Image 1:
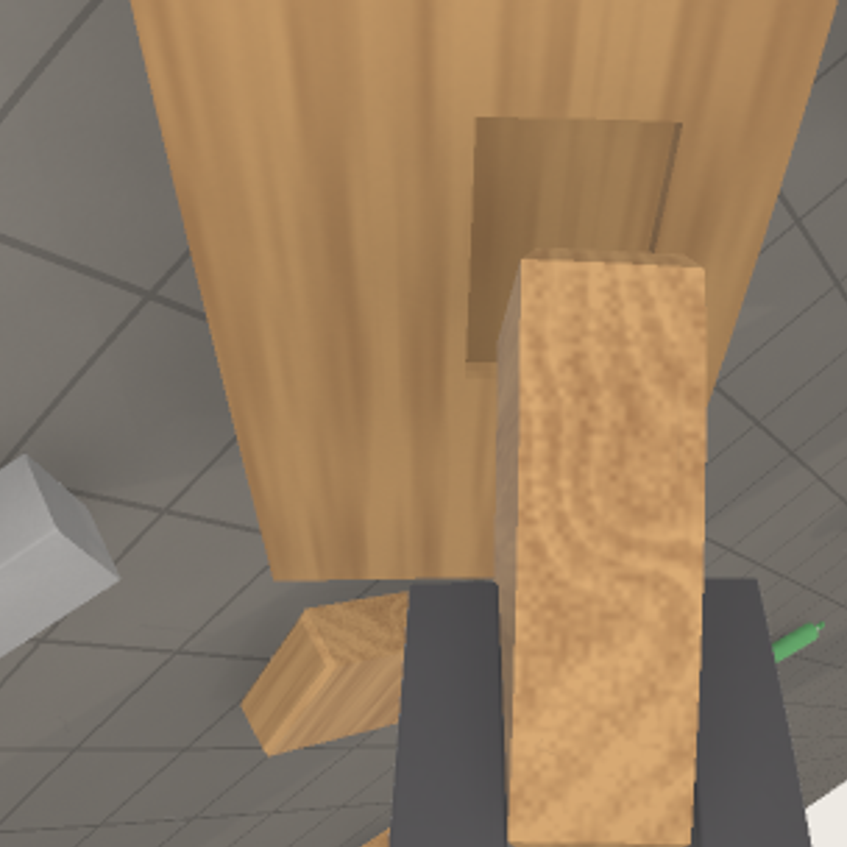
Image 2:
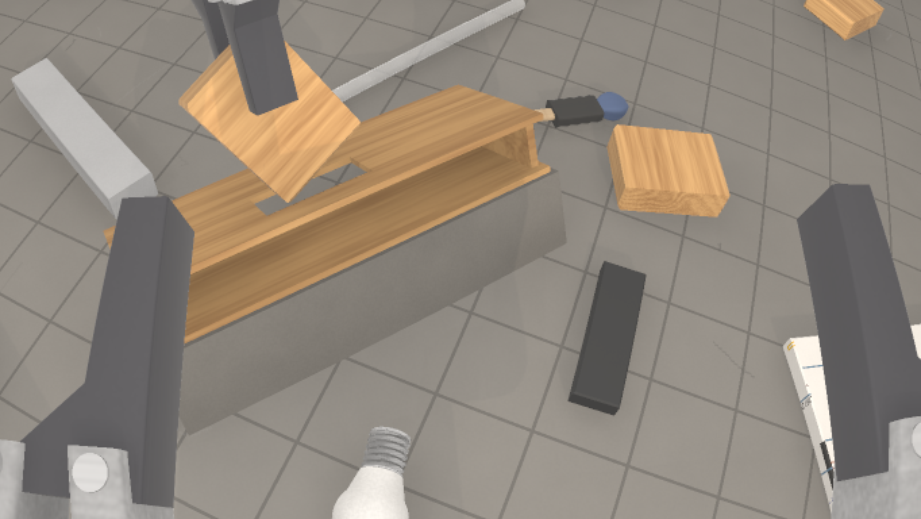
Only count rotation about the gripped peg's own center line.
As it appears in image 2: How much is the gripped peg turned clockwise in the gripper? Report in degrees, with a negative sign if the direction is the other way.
0
